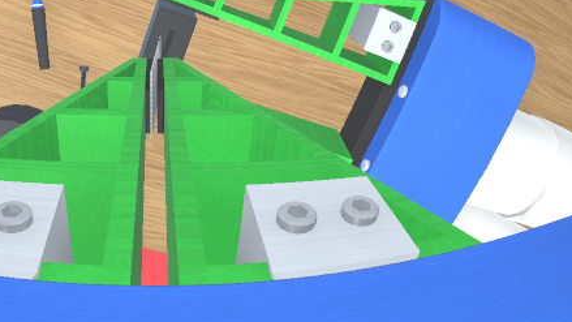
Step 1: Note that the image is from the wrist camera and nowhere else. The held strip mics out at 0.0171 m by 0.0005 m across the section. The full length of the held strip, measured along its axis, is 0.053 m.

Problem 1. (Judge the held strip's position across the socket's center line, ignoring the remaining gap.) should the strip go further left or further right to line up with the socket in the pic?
further right
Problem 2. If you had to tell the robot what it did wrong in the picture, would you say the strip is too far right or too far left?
I'd say it's too far left.
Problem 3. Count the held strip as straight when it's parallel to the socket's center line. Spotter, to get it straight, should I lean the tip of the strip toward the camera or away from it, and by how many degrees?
Toward the camera, 7°
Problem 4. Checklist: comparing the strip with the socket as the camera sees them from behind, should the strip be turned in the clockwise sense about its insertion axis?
Yes
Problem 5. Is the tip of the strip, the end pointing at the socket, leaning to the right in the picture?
Yes
